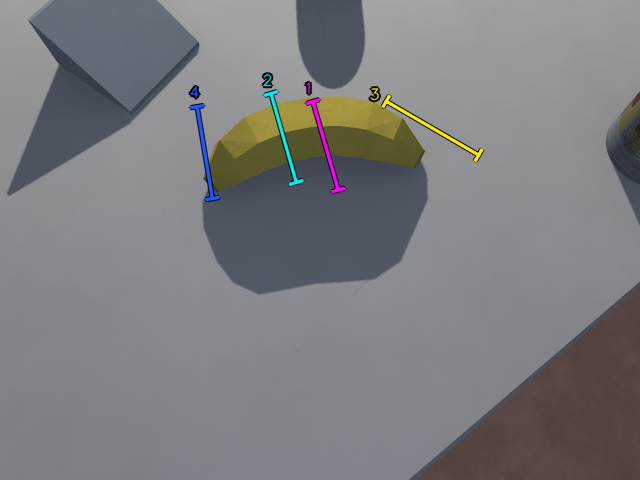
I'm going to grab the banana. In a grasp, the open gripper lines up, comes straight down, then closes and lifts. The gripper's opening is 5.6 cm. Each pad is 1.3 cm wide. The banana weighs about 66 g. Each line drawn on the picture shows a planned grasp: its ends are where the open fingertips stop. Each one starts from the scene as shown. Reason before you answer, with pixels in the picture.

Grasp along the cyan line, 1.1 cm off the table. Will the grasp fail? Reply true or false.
Open fingertips: (270, 93) and (296, 182)
Way in: clear.
The fingers overlap it by 1.9 cm from their tips.
Width at the pads: 3.4 cm
Once gripped, the pads press on it head-on.
Weight: about 66 g
Center of mass: (311, 136), 1.5 cm horizontally from the middle of where it's gripped
The pads can hold that.
Answer: false

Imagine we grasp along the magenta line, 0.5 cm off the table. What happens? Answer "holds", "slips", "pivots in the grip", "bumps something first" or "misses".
Open fingertips: (312, 101) and (338, 190)
Way in: clear.
The fingers overlap it by 2.5 cm from their tips.
Width at the pads: 3.7 cm
Once gripped, the pads press on it about 10° from head-on.
Weight: about 66 g
Center of mass: (311, 136), 0.7 cm horizontally from the middle of where it's gripped
The pads can hold that.
Answer: holds
